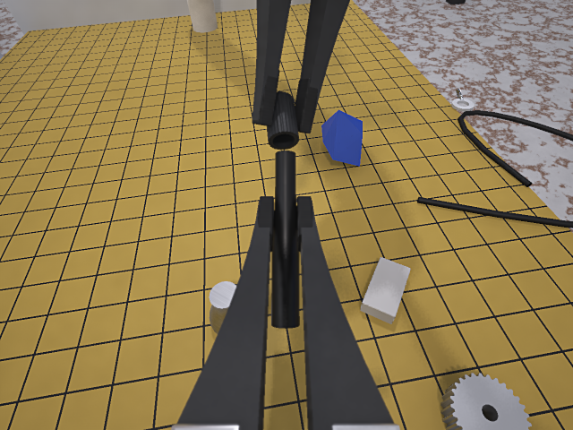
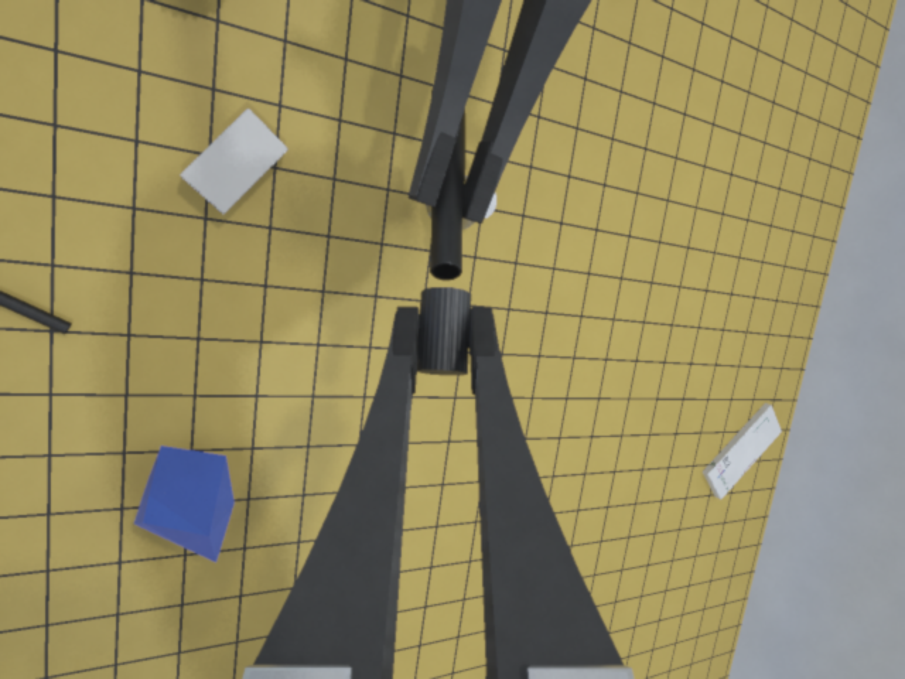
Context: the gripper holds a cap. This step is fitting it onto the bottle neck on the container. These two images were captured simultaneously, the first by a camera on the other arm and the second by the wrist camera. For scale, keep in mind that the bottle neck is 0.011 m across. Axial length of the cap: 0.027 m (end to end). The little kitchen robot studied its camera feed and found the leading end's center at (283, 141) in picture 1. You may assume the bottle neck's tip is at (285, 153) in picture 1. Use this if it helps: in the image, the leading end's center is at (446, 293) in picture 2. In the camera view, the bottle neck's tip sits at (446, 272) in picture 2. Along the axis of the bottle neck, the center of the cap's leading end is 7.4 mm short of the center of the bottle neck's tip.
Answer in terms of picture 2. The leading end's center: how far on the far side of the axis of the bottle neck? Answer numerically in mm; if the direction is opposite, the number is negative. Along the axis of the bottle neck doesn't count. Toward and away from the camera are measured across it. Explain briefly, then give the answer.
Picture 2: leading end at (446, 293), bottle neck at (446, 272)
Picture 1: leading end at (283, 141), bottle neck at (285, 153)
Let g be the gap along the axis, d the offset away from picture 2's camera, and s the offset to the right in picture 2
s ≈ 0.1 mm
In picture 2 it looks 7.2 mm out along the axis: 0.83 g + 0.56 d = 7.2
In picture 1 it looks 6.6 mm out along the axis: 0.96 g - 0.26 d + 0.13 s = 6.6
Solving: g = 7.4 mm, d = 1.9 mm
So: 1.9
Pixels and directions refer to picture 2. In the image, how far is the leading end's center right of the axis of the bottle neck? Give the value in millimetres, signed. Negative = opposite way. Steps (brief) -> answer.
Leading end at (446, 293), bottle neck at (446, 272)
Gap along the axis ≈ 7.4 mm
Pushed straight on, it lands at (446, 275)
Its miss has a component of 0.4 px right
Scale that way ≈ 2.92 px/mm
Offset = 0.4 / 2.92 = 0.1 mm
So: 0.1
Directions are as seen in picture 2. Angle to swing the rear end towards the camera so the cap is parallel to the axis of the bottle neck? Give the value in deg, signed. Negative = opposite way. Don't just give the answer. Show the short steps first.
If it were straight, the cap would be seen about 58° from end-on
It's seen about 75° from end-on
Its rear end leans 75 - 58 = 17° away from the camera, so its leading end points towards the camera
So: 17
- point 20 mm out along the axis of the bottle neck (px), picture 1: (285, 117)
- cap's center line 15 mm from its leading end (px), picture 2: (443, 337)
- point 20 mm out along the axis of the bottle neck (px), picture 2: (445, 323)
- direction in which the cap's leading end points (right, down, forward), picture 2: [0.05, -0.98, 0.17]
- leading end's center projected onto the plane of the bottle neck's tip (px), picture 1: (283, 154)
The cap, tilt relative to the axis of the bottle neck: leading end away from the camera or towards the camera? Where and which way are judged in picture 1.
towards
